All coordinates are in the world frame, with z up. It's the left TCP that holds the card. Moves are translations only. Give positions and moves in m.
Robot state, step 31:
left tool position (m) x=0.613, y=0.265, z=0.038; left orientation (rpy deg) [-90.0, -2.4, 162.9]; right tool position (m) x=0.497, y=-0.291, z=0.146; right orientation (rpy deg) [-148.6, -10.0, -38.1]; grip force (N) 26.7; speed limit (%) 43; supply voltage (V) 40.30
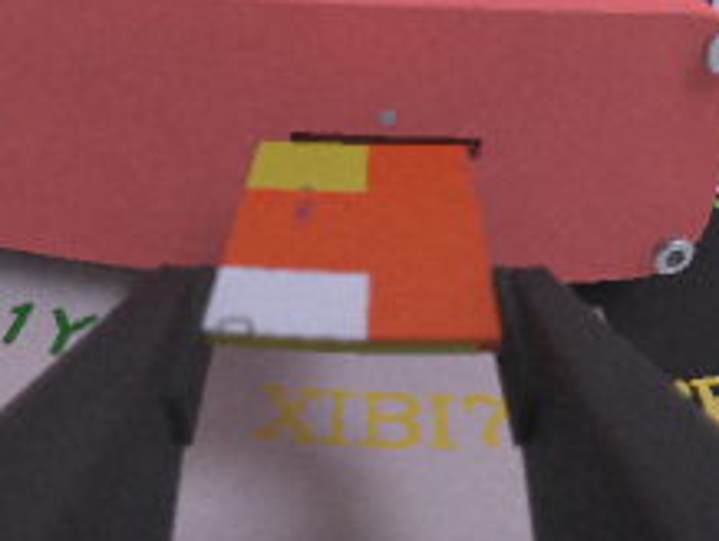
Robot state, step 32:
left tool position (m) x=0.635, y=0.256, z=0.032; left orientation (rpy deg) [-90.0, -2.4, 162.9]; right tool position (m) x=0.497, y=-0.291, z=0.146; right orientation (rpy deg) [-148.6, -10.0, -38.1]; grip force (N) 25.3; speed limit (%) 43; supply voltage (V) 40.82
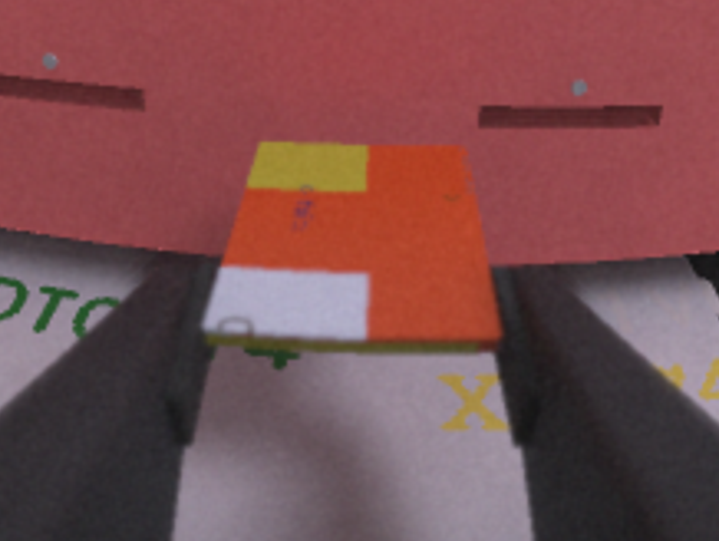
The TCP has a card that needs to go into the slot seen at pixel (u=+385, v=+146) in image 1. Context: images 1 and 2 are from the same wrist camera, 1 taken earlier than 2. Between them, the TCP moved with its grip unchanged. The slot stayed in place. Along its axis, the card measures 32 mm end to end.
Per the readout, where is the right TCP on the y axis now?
-0.291

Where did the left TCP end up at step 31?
x=0.613, y=0.265, z=0.038
